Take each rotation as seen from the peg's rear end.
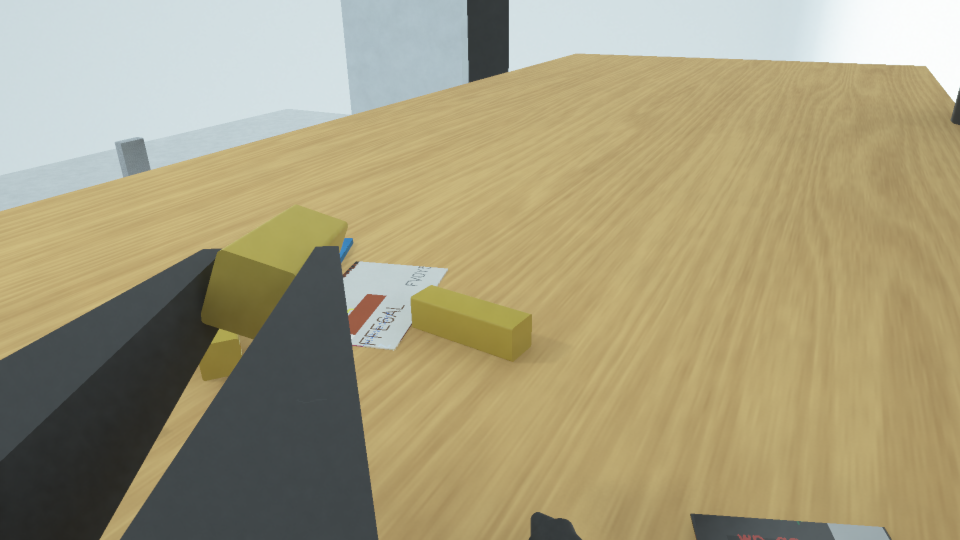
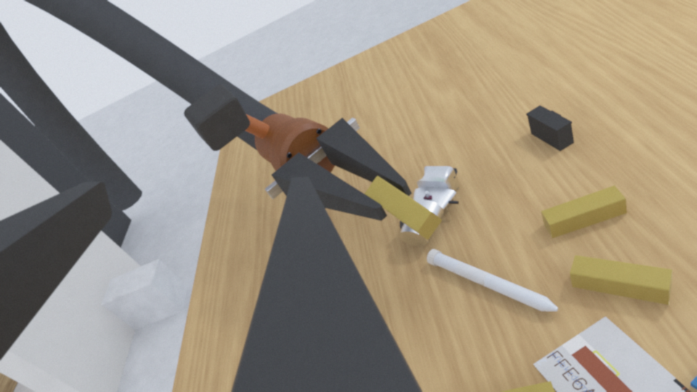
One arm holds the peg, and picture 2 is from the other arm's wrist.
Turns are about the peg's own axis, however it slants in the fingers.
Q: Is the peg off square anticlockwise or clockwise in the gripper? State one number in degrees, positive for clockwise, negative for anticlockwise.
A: 21
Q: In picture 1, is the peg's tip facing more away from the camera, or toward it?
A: away
